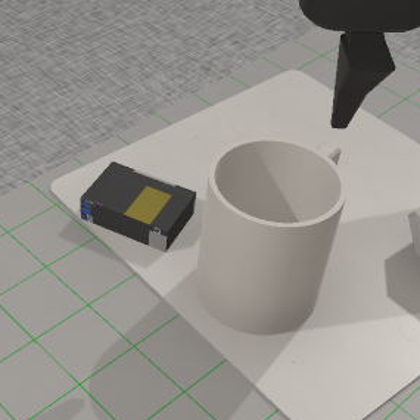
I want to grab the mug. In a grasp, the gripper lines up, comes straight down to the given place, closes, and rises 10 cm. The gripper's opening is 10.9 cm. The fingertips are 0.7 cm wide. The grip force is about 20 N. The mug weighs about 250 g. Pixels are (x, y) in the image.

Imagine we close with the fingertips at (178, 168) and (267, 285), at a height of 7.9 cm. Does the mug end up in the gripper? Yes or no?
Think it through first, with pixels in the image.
Way in: clear.
The fingers overlap it by 1.9 cm from their tips.
They meet a corner or a slope.
That's too steep for friction to hold.
Answer: No
